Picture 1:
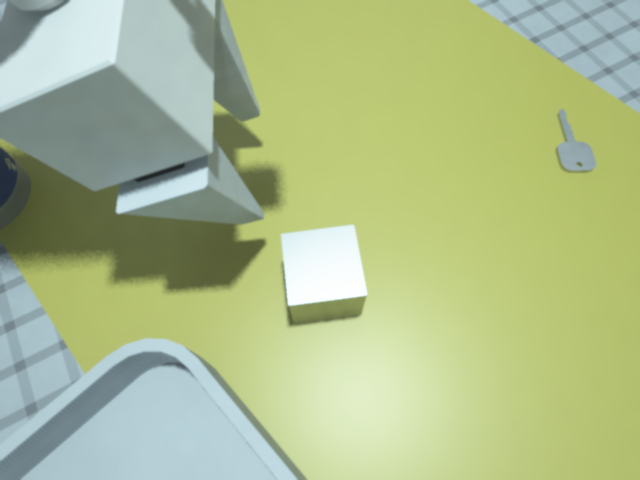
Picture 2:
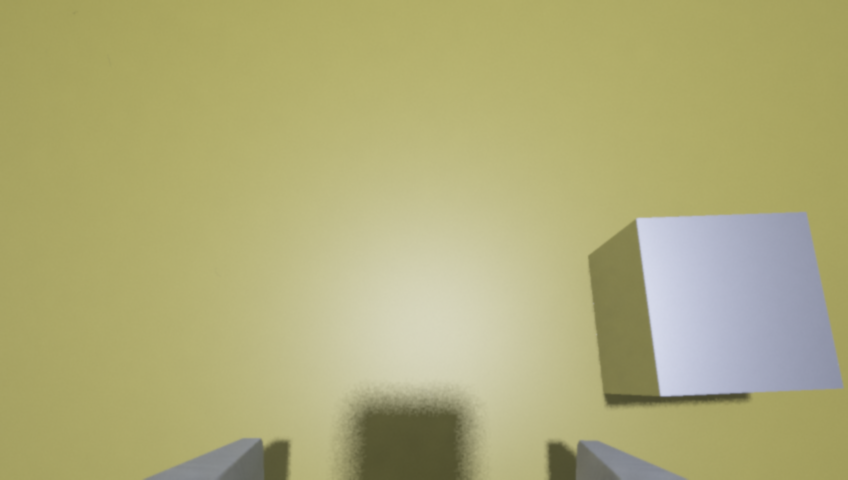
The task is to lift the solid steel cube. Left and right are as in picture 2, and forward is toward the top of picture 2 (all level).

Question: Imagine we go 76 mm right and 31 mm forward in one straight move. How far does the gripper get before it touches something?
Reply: About 27 mm
